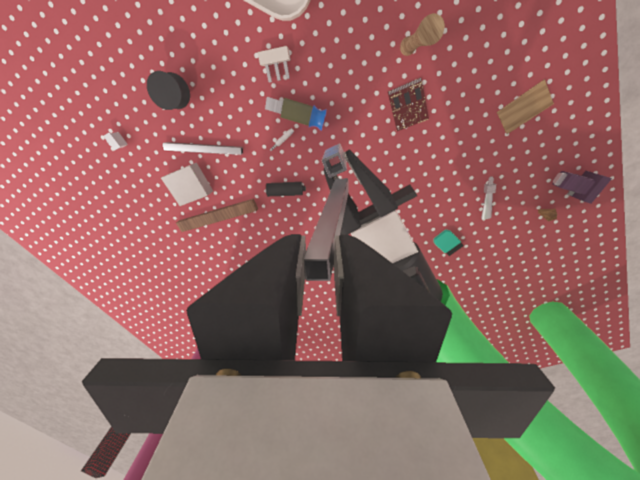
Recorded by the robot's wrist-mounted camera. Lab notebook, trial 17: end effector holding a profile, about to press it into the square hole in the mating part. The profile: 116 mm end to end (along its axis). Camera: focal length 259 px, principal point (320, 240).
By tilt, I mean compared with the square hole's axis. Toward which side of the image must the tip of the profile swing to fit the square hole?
Left
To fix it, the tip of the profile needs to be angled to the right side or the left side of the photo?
It needs to be angled to the left side.
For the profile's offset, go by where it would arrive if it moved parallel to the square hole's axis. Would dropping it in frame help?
No
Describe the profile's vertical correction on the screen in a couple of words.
Move it up
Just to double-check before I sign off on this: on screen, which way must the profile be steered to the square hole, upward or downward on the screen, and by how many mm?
Upward, 14.5 mm
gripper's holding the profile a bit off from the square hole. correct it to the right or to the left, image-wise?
to the left
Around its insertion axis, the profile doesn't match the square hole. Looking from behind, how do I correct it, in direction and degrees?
Counter-clockwise by 20°
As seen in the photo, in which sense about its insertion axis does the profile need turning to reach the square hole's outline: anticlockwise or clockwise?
anticlockwise
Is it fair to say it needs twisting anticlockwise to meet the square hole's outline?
Yes
